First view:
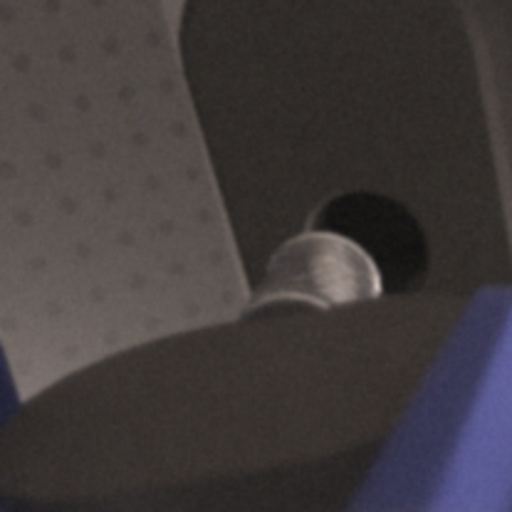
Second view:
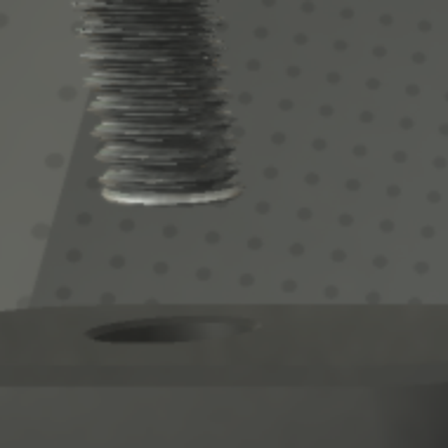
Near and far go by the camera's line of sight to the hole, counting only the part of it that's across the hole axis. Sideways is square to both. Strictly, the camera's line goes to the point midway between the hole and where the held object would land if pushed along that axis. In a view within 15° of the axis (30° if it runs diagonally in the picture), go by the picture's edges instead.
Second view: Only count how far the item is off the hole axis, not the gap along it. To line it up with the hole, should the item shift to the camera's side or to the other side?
the camera's side
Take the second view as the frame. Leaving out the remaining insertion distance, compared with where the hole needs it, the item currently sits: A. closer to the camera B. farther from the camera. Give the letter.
B
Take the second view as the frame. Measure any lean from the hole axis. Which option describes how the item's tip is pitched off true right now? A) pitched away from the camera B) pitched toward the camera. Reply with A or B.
A
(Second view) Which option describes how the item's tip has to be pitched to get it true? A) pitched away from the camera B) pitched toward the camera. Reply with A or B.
B
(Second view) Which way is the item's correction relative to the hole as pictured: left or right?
Left
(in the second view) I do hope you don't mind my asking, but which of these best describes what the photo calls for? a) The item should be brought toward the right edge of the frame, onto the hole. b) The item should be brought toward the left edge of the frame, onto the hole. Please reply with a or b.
b
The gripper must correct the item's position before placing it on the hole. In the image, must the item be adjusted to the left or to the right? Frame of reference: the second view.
To the left
